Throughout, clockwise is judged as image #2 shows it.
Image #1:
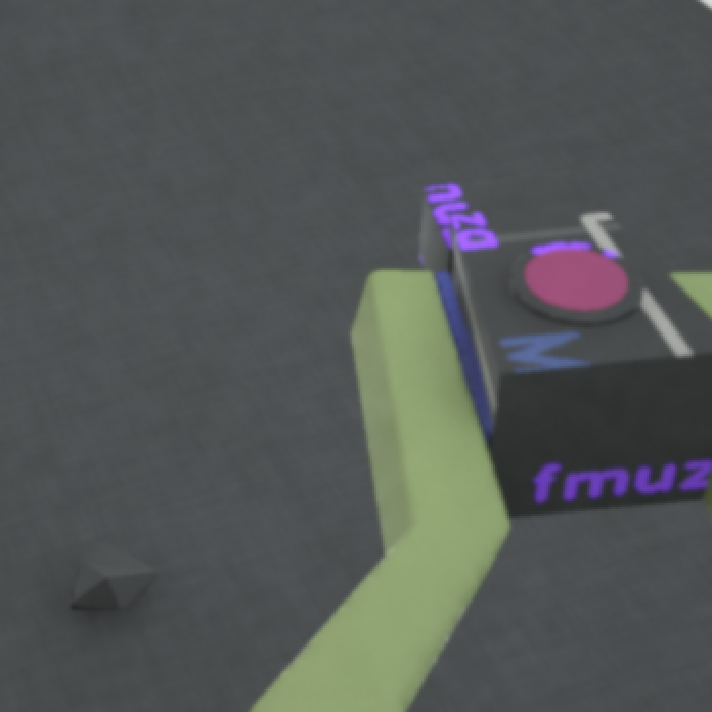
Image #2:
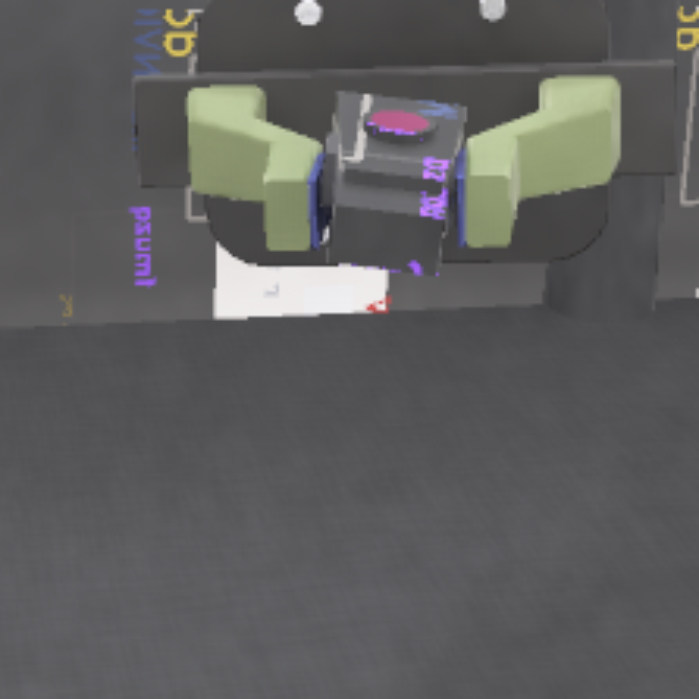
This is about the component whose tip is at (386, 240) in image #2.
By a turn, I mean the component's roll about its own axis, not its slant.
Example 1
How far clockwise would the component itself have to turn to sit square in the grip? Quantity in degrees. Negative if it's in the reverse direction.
-9
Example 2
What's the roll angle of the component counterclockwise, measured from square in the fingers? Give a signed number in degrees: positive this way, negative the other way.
-9
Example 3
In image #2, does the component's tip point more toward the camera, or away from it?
toward
